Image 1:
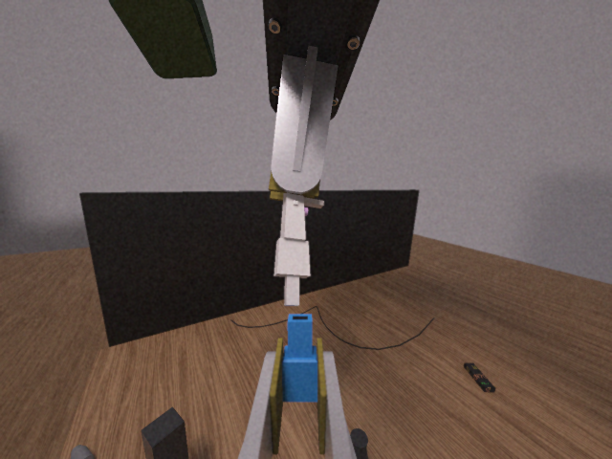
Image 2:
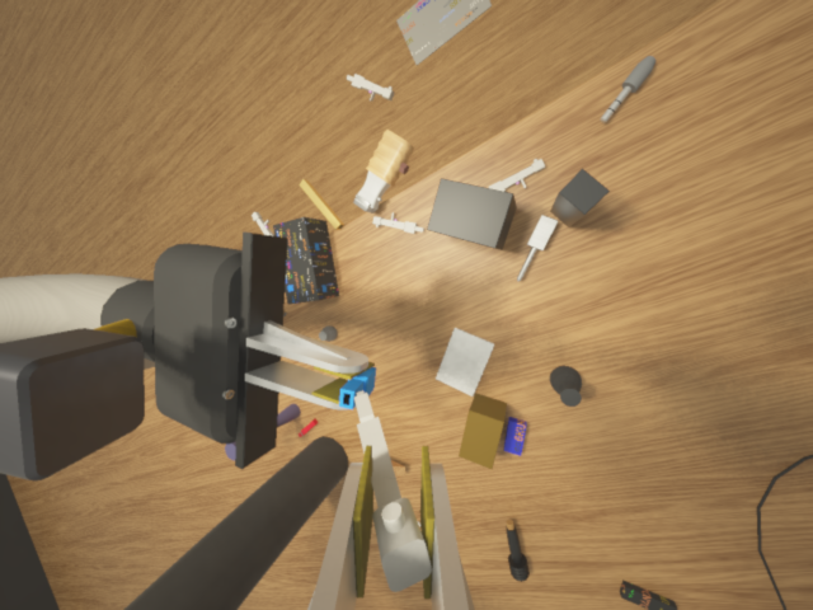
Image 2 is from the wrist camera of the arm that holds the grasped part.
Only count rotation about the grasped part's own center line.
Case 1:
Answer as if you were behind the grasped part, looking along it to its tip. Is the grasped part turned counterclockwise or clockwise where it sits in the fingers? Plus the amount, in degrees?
13.6 degrees counterclockwise
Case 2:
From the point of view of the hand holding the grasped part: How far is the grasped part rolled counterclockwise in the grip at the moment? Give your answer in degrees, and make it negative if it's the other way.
13.6
